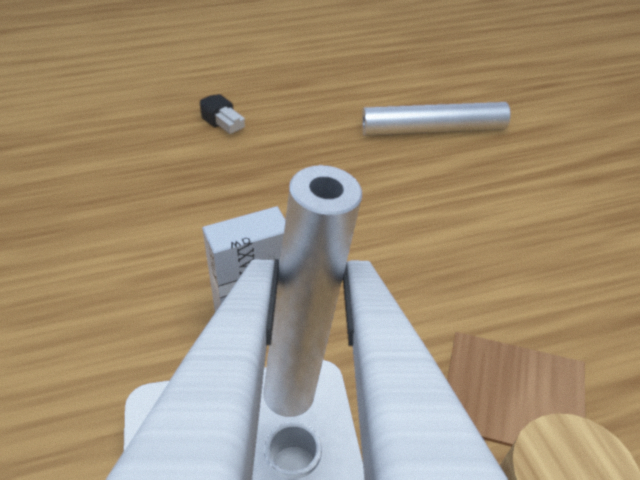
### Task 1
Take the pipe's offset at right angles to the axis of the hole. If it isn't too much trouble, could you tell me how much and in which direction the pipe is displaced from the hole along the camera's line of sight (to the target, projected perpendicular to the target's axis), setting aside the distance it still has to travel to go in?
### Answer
2.5 mm away from the camera
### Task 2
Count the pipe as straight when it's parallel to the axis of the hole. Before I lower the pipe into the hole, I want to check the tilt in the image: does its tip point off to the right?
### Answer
No
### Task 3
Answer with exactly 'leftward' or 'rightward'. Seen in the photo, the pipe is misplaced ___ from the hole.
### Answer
leftward
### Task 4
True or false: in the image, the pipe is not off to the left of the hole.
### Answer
False
